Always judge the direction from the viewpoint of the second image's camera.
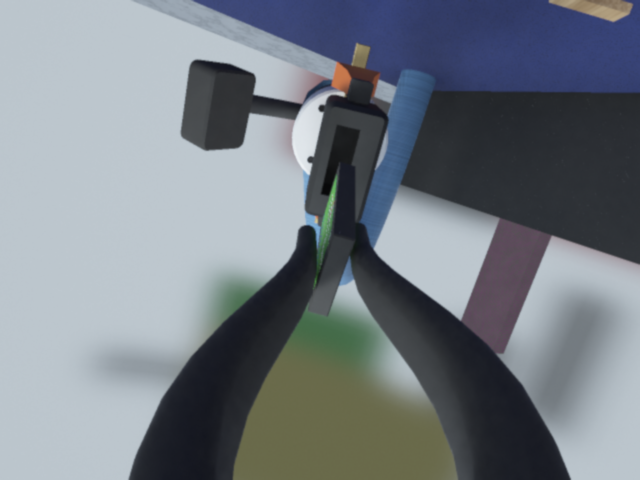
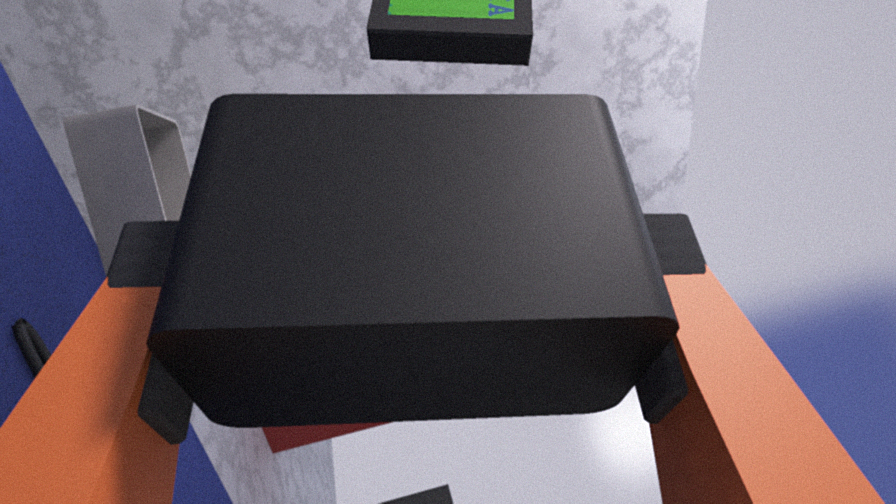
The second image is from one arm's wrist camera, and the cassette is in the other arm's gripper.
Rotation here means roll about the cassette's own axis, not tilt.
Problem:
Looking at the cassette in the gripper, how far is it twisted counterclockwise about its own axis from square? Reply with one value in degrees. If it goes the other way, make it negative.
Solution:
18.4
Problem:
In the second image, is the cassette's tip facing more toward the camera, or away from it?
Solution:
Toward
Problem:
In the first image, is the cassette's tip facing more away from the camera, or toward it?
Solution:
Away
